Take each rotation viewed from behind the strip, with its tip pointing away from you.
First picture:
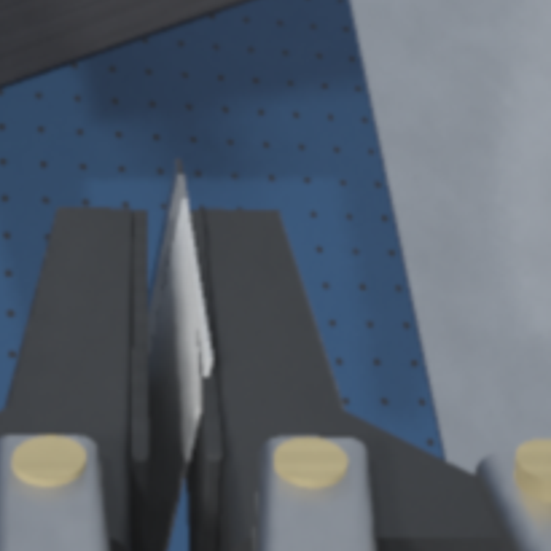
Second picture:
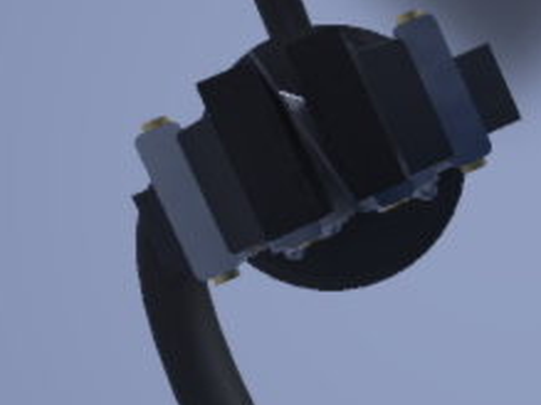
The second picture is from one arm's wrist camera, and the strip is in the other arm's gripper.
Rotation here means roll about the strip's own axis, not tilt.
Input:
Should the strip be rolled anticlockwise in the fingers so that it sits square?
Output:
Yes

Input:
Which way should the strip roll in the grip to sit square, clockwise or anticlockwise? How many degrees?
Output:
10° anticlockwise
